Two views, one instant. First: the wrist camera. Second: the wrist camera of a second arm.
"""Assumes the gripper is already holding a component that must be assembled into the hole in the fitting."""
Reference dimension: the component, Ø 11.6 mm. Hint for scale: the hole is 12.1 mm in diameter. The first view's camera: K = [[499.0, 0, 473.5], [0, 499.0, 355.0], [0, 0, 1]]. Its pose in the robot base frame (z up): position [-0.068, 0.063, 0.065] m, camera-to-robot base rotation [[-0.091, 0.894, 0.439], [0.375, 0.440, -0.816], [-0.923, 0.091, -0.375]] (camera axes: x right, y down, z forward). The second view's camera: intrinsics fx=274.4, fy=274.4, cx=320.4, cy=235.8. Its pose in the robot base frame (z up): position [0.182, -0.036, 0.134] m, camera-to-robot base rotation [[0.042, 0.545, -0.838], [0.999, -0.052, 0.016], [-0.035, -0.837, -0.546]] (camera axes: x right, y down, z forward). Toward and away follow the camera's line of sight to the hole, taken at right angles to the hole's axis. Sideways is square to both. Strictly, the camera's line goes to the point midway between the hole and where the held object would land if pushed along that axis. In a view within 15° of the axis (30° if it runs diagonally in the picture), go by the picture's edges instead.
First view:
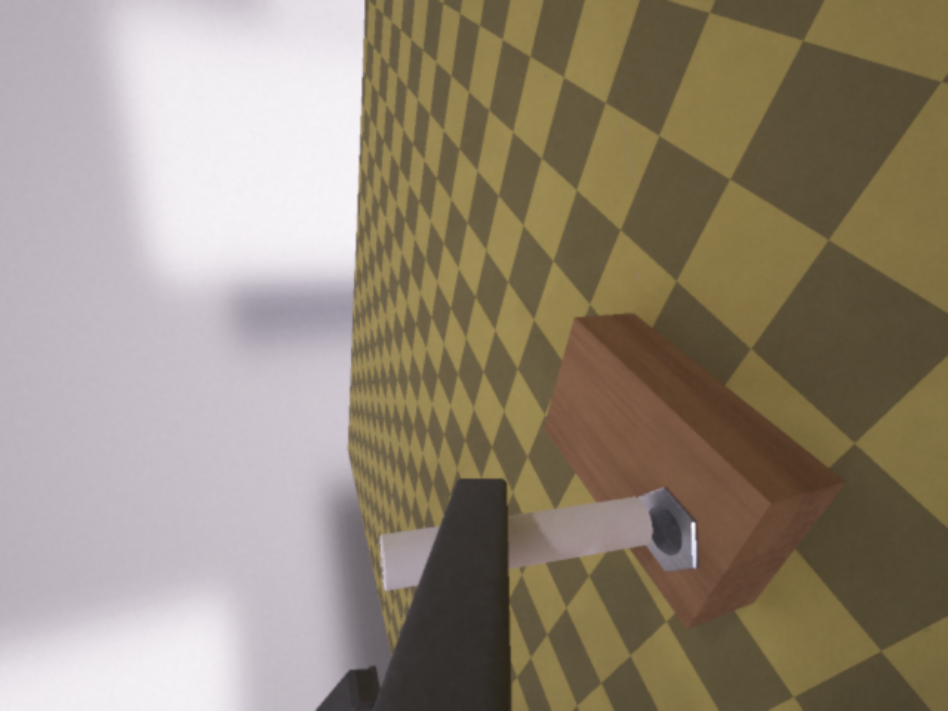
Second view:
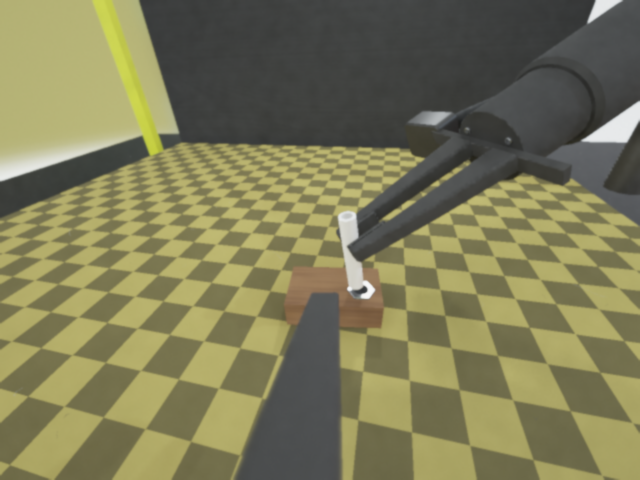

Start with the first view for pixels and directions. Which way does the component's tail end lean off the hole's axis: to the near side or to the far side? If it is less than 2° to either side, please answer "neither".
Far side
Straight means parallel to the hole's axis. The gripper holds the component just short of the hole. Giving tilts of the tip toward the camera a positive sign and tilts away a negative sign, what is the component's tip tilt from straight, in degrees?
+7°
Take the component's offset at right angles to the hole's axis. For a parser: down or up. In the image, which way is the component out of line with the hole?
up
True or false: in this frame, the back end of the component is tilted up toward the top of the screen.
True
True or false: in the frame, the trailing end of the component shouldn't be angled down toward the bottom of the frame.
False
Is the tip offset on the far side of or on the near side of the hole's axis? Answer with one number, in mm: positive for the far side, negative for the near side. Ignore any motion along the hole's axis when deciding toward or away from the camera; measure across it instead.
2
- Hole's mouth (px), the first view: x=663, y=530
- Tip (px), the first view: x=638, y=520
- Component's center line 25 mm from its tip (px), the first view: x=546, y=535
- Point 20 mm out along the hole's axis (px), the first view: x=597, y=549
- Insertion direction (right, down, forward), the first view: [0.92, -0.09, 0.37]
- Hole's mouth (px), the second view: x=361, y=289
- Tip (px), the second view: x=356, y=284
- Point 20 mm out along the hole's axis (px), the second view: x=362, y=270
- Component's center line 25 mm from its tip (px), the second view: x=352, y=260
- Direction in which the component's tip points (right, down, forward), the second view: [0.17, 0.80, 0.58]
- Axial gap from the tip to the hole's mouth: 5 mm
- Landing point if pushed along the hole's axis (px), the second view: x=355, y=288
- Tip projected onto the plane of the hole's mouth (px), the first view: x=654, y=516
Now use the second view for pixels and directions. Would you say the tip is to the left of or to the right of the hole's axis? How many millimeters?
4 mm left
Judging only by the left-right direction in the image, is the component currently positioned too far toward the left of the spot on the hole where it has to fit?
Yes
